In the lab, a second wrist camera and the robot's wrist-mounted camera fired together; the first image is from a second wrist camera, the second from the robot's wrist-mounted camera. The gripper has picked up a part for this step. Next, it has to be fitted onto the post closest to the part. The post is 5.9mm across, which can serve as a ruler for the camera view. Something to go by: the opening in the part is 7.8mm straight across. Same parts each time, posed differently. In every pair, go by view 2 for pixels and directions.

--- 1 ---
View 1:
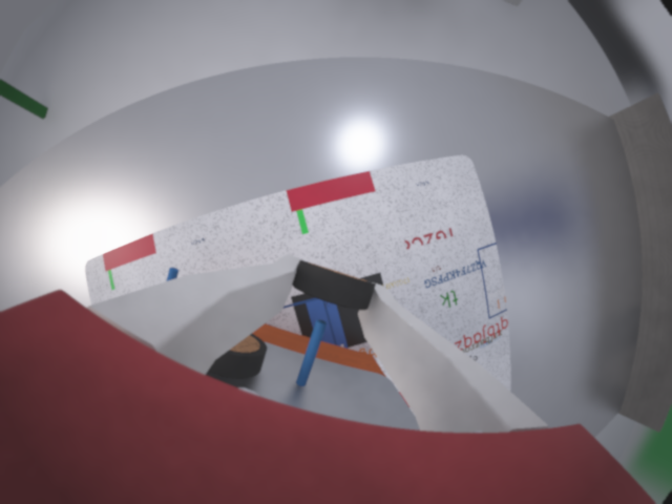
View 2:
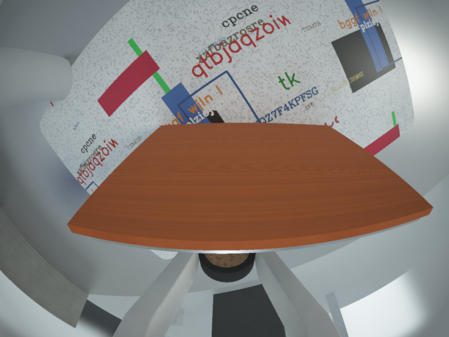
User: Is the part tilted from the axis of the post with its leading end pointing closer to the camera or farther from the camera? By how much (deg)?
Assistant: 0.0°
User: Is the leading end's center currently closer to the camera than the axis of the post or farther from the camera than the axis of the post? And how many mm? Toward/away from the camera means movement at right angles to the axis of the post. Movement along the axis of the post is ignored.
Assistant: closer, 0.5 mm
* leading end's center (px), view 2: (226, 248)
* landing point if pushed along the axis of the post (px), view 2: (226, 236)

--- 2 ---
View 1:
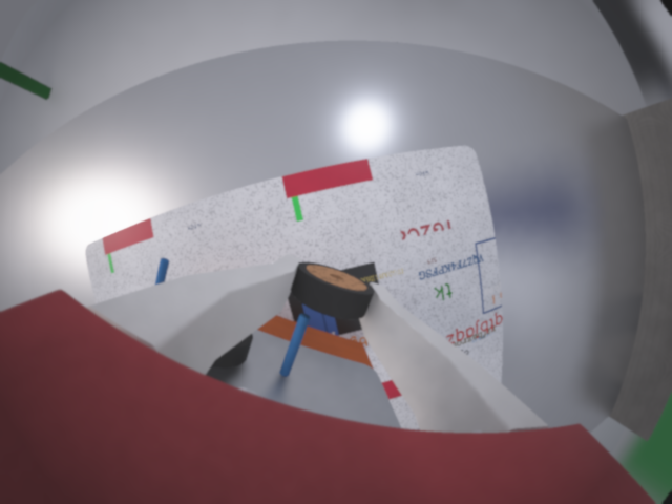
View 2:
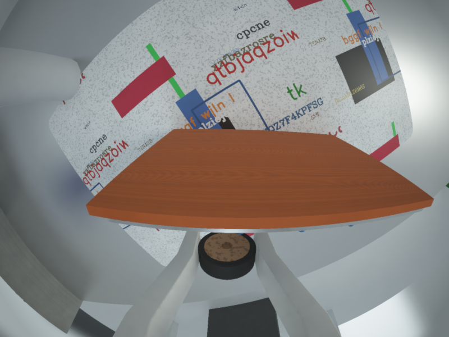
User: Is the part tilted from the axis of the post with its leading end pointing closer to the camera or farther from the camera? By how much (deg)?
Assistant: farther, 5.9°
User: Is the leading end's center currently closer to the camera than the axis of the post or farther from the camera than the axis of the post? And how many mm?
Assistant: closer, 2.1 mm
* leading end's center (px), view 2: (227, 245)
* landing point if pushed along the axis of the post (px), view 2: (227, 233)
